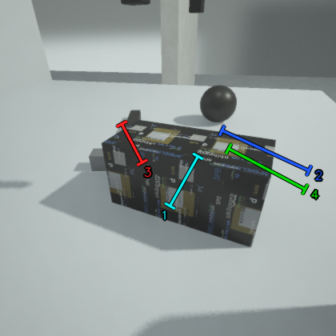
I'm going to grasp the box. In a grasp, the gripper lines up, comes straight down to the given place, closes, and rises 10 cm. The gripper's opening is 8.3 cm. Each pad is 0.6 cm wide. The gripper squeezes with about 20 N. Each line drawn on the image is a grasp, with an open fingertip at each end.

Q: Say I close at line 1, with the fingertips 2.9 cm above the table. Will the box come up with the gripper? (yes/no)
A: yes
